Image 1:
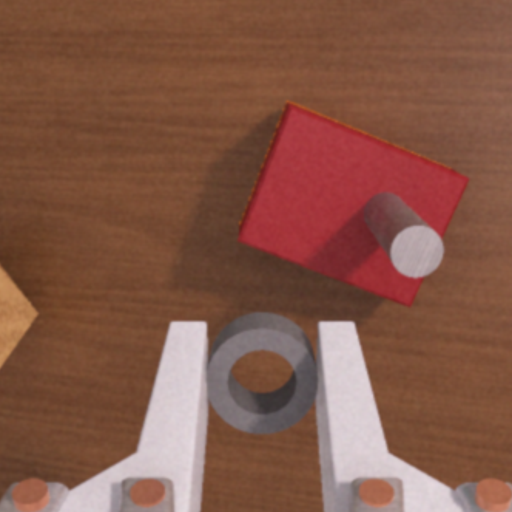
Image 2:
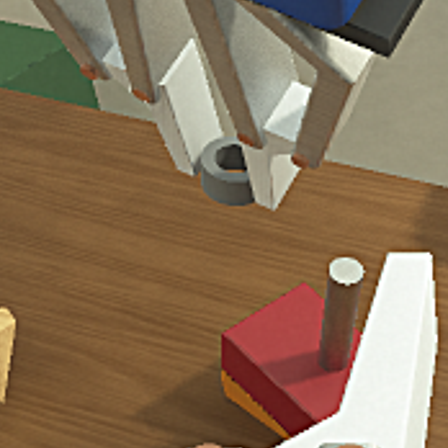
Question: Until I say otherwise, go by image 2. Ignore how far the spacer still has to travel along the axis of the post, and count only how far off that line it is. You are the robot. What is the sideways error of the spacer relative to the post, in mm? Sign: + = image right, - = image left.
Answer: -36.1 mm
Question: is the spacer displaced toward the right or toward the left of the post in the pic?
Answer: toward the left
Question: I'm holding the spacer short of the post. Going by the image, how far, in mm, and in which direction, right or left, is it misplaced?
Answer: 36.1 mm, left
